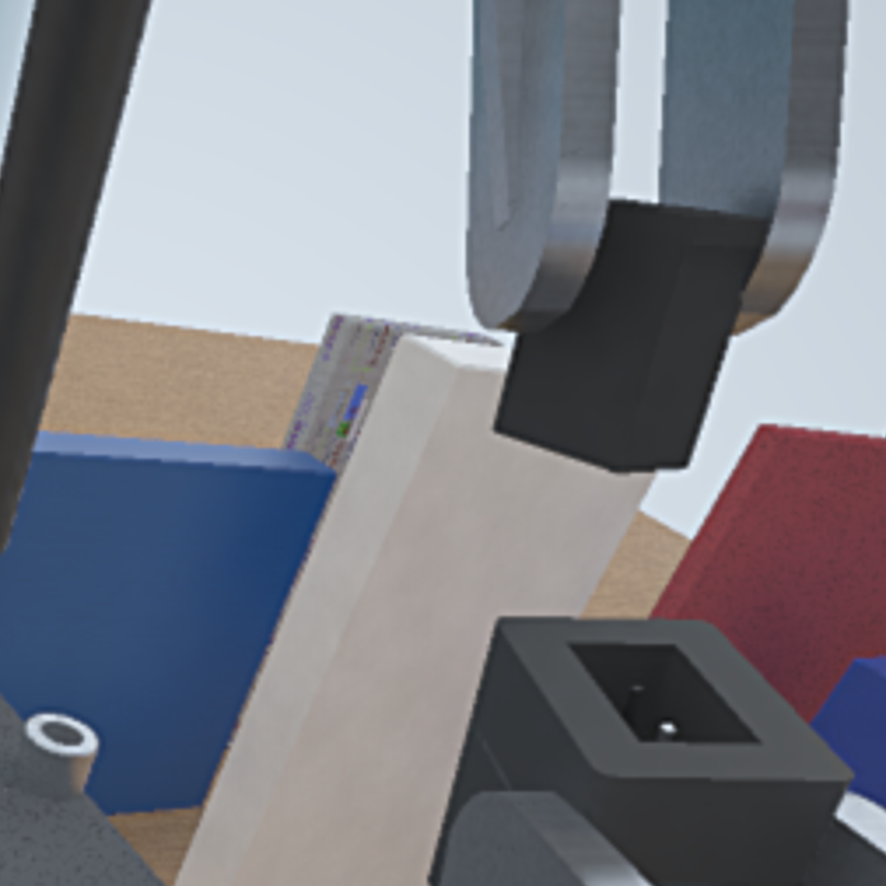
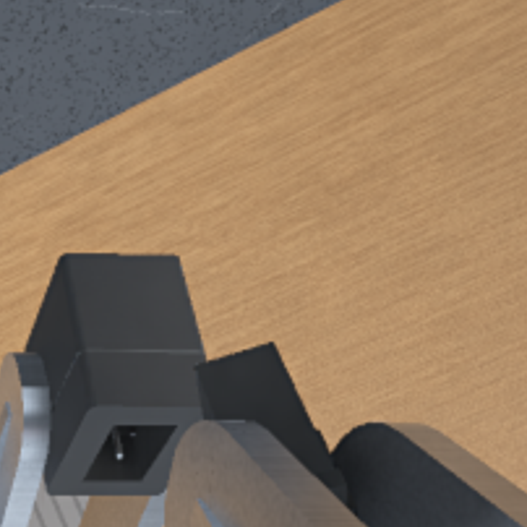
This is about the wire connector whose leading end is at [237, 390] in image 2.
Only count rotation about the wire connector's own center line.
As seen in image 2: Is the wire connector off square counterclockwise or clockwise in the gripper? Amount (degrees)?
25.4° counterclockwise
